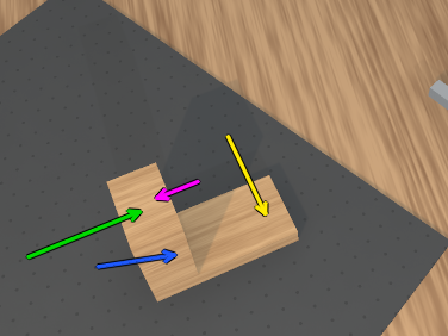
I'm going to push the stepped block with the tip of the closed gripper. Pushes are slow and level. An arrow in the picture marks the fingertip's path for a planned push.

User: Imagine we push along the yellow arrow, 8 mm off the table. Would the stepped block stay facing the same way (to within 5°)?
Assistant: No.
